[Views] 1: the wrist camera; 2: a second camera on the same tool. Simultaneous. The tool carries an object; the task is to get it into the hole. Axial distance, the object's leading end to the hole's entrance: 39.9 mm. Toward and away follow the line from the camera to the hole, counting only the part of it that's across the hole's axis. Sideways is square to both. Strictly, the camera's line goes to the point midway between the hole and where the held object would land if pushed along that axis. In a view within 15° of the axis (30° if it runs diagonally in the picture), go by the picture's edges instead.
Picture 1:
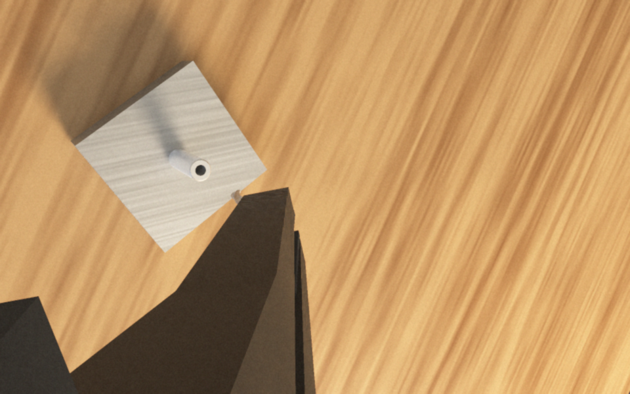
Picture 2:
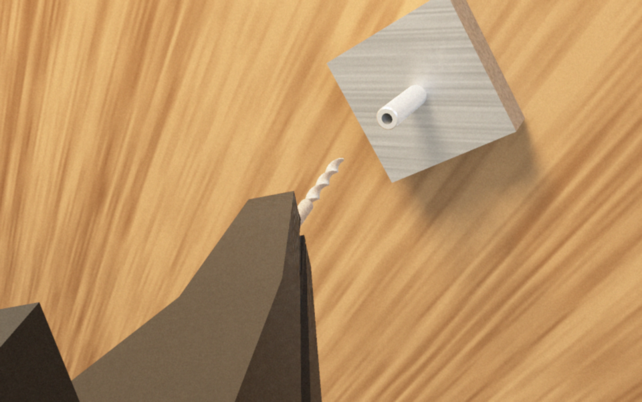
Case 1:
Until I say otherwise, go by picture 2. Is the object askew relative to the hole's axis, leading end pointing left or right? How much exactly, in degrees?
10° left

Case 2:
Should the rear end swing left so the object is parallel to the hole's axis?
yes

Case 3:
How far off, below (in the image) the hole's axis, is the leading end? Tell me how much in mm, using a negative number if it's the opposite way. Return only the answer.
0

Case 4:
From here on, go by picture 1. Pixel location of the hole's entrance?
x=200, y=170

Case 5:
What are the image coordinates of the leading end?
x=235, y=193

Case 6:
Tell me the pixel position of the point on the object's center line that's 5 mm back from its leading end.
x=238, y=197

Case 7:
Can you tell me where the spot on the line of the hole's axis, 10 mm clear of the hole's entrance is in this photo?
x=209, y=175

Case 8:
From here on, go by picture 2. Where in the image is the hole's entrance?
x=386, y=118

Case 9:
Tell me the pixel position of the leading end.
x=338, y=160

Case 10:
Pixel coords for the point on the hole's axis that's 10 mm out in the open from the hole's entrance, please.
x=375, y=128

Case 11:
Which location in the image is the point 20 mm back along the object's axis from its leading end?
x=317, y=190

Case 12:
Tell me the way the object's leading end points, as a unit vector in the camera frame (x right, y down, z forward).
[0.30, -0.44, 0.85]

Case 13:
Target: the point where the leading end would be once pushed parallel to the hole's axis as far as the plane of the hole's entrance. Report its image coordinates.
x=391, y=118

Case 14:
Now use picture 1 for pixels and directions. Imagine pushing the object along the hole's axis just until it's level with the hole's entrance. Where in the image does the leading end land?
x=196, y=171

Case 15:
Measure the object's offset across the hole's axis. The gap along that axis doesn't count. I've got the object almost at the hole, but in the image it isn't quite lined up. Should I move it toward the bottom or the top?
top

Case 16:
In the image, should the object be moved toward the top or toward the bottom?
Top
